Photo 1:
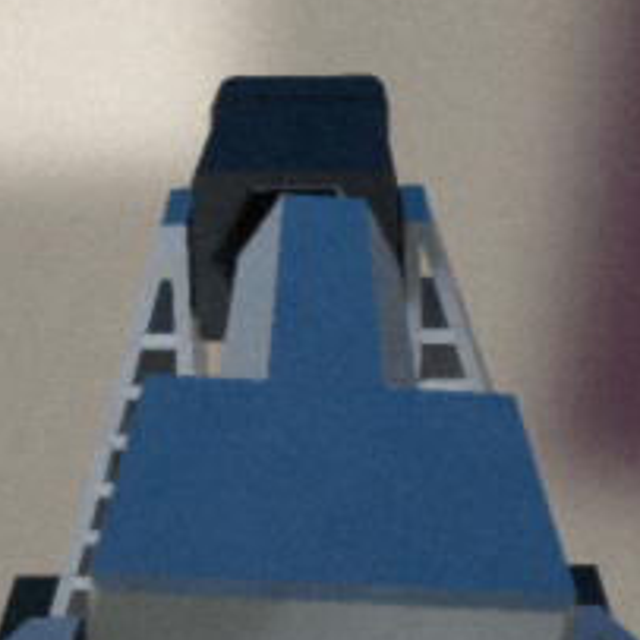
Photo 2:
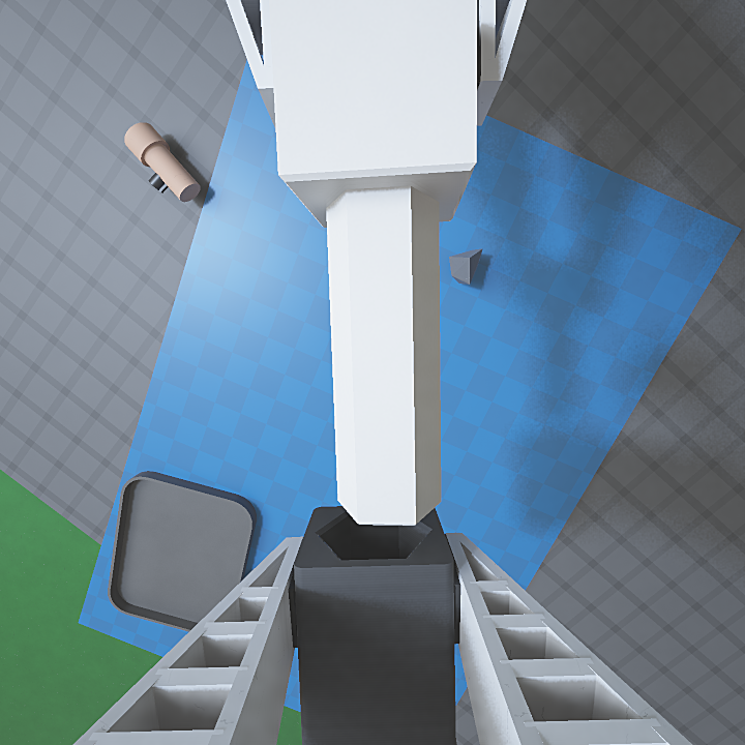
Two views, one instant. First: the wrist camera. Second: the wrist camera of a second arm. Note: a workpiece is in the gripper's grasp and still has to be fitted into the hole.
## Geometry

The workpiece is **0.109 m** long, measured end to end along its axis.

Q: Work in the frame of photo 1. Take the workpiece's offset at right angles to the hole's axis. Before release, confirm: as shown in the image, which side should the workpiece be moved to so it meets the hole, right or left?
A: Left
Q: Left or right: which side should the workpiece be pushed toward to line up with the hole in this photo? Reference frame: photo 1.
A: left
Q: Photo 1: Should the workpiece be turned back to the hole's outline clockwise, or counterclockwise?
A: counterclockwise
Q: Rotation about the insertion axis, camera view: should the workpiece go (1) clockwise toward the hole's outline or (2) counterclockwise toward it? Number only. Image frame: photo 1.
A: 2
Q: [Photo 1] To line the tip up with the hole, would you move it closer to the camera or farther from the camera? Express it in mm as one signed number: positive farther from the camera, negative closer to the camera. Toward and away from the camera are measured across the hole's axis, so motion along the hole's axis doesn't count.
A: 2.1
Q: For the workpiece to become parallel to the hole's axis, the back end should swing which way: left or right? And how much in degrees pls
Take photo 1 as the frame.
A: 0°
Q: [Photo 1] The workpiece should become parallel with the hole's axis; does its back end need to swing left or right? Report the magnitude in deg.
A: 0°
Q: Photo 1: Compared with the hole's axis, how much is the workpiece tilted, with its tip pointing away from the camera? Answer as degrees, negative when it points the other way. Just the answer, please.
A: -2
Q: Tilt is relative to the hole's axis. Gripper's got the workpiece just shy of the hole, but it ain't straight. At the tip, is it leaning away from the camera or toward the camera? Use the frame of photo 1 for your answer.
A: Toward
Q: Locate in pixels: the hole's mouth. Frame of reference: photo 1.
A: (295, 257)
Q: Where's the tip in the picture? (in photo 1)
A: (319, 260)
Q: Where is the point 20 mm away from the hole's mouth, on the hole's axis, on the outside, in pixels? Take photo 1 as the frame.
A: (292, 302)
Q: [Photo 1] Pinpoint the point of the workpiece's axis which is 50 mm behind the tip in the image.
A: (318, 413)
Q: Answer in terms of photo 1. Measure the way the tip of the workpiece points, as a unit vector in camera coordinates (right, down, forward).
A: [-0.03, -0.30, 0.95]
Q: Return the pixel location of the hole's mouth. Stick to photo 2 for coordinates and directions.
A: (373, 530)
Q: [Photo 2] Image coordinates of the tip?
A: (389, 503)
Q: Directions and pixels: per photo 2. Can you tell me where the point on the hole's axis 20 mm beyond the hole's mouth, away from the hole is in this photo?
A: (371, 455)
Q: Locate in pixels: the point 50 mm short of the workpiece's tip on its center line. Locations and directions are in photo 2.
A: (384, 311)
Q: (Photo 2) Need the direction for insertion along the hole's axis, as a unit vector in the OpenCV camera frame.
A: [0.03, 1.00, 0.07]
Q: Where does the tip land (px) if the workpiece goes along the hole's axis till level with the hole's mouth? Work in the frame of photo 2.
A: (389, 527)
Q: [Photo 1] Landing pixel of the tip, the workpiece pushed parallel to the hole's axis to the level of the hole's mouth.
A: (319, 247)
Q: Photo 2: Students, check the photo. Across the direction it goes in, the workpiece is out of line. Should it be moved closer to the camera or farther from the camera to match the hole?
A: Closer
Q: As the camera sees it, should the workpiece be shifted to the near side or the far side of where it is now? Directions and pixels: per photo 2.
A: the near side
